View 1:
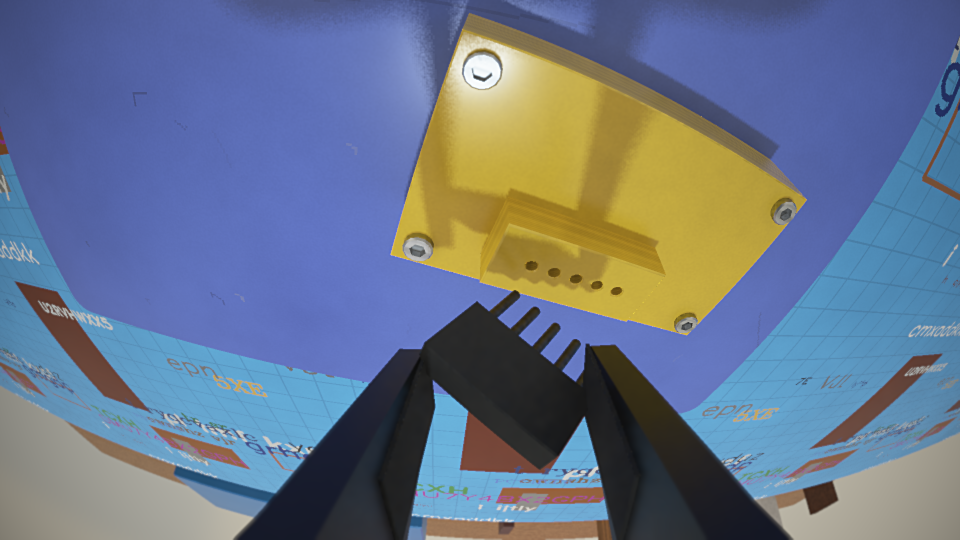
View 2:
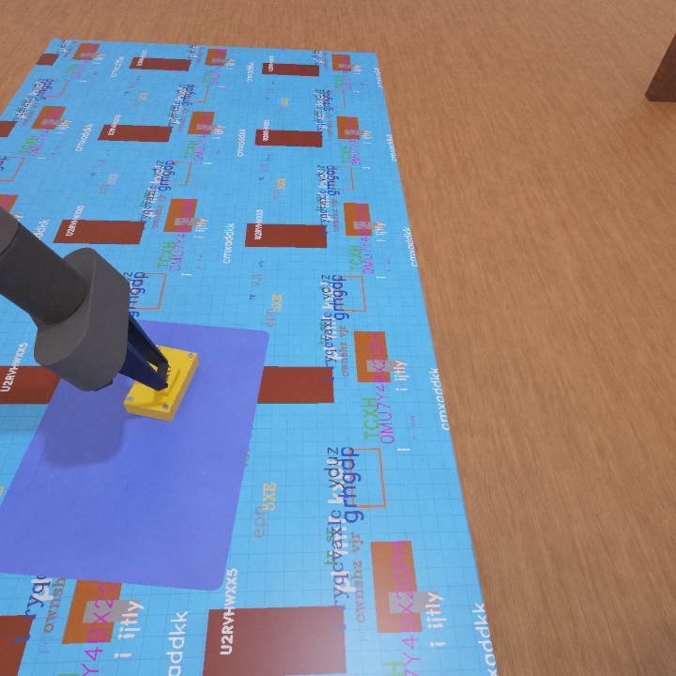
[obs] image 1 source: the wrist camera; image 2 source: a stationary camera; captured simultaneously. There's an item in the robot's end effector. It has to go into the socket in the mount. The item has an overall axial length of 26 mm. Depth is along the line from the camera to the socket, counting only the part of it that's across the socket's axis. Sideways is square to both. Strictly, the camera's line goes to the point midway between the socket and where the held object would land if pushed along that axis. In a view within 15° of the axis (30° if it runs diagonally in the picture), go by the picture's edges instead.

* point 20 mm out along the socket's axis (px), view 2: (163, 367)
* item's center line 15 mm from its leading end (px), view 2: (162, 375)
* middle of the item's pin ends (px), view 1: (556, 326)

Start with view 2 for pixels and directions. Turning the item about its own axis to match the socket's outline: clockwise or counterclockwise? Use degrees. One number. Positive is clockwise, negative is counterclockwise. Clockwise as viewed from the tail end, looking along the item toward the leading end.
-1

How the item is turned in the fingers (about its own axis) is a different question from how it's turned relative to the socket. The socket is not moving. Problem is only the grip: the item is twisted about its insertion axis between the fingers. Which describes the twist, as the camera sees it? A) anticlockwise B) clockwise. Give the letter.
B

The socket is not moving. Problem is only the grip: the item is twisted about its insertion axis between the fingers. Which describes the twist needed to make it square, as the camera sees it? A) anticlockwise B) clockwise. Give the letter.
A
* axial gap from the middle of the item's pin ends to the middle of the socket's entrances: 9.8 mm

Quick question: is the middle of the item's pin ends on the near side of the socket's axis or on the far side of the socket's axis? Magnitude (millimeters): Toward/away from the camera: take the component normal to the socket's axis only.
5.5 mm to the near side

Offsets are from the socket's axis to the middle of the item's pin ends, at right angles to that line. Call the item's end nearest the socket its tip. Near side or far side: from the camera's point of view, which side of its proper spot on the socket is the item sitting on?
Near side
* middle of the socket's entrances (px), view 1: (576, 280)
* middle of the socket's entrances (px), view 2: (166, 377)
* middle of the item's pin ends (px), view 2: (167, 375)
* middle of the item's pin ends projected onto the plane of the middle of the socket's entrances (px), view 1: (551, 290)
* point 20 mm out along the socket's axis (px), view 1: (590, 359)

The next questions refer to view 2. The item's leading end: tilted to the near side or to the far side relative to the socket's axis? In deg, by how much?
29° to the far side

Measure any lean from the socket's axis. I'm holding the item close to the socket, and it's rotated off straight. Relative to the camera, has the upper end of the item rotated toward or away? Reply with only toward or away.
toward
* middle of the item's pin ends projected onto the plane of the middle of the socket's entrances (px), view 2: (169, 380)

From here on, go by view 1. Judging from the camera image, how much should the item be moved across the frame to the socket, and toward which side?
5.4 mm toward the right

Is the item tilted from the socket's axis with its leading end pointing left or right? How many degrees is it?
28° right

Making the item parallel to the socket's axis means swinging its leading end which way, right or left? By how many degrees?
28° left
